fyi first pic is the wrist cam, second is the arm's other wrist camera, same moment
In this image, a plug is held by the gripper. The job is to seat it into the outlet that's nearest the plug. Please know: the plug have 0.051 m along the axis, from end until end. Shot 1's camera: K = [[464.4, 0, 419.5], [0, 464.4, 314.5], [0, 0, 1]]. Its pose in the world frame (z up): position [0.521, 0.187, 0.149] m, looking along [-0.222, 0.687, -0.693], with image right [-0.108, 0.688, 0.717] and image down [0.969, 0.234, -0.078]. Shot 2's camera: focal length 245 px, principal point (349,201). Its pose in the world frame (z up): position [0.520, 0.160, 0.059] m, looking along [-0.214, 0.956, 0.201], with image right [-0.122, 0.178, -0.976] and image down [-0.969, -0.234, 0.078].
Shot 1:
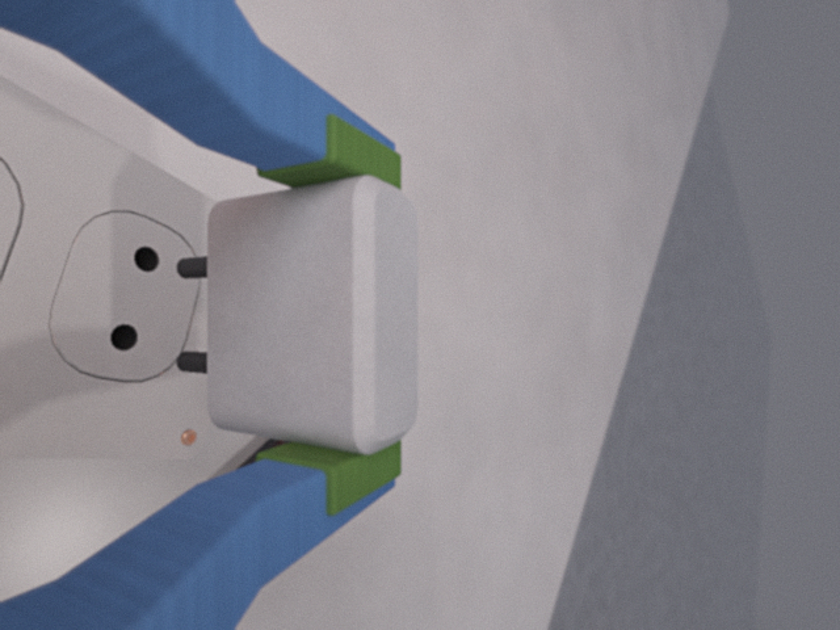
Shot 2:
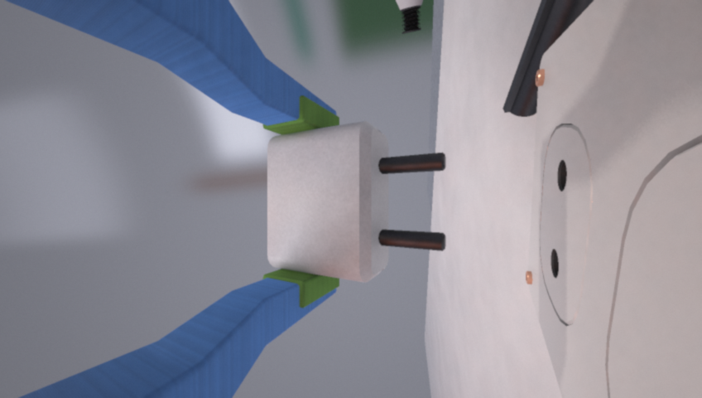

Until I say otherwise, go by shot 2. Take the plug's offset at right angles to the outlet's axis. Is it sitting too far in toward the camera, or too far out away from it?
Too far in toward the camera
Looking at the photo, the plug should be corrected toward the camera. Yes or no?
No
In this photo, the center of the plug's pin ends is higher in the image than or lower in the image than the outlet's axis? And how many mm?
higher, 4.0 mm
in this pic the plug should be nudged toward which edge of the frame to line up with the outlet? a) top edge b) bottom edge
b
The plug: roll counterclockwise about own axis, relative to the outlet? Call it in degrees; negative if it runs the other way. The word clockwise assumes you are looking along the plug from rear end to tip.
15.7
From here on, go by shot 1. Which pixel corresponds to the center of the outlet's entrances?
(135,297)
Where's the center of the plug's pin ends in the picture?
(184,315)
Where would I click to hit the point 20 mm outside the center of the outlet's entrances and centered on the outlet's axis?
(192,295)
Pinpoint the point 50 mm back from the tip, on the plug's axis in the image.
(394,315)
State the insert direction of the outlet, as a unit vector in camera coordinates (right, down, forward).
[-0.88, 0.00, 0.47]
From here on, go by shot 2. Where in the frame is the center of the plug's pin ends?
(445,201)
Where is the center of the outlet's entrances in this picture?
(558,221)
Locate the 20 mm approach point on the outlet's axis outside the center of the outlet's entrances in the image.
(452,218)
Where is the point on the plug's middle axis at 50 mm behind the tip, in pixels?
(284,201)
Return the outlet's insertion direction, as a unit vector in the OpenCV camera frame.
[0.88, 0.00, -0.47]
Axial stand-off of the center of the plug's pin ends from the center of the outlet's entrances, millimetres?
21.4 mm
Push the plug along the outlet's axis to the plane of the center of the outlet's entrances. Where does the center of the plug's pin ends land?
(562,201)
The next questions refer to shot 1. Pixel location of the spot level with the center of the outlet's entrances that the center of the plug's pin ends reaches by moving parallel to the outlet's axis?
(123,315)
